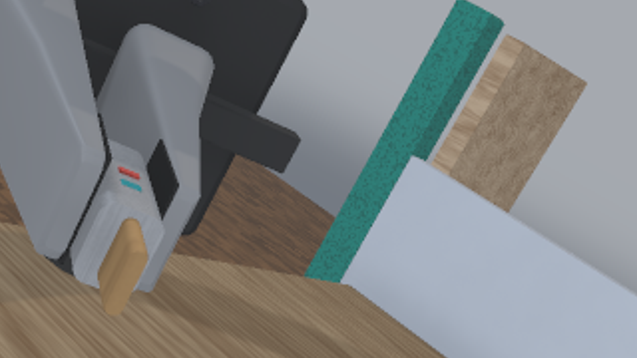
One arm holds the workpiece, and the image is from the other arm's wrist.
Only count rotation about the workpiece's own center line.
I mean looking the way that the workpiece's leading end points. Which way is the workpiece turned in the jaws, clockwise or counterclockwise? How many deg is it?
0 degrees
